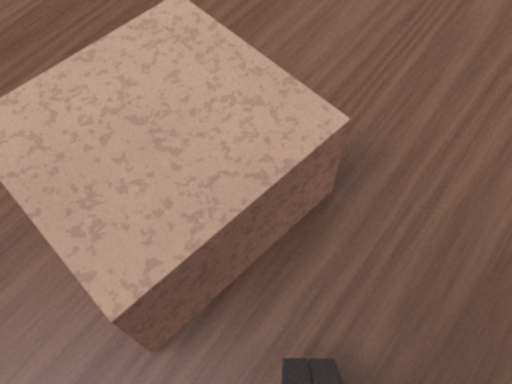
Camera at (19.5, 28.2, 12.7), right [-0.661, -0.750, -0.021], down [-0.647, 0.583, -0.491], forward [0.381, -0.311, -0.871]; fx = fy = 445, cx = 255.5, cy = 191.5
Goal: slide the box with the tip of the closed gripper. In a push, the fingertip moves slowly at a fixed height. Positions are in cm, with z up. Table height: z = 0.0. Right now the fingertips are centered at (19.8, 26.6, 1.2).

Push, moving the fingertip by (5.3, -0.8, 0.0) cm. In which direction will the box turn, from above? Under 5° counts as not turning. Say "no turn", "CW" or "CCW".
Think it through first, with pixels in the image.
The push goes from (308, 381) to (197, 214).
In the image, it goes mostly up.
The center of mass is at (166, 161). Projected to the push's height, it's at (170, 173).
The push's line passes through the center of mass.
Pushing up, through the center of mass, slides it with almost no turn.
Answer: no turn

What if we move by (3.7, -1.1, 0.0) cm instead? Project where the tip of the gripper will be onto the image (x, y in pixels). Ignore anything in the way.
(241, 245)
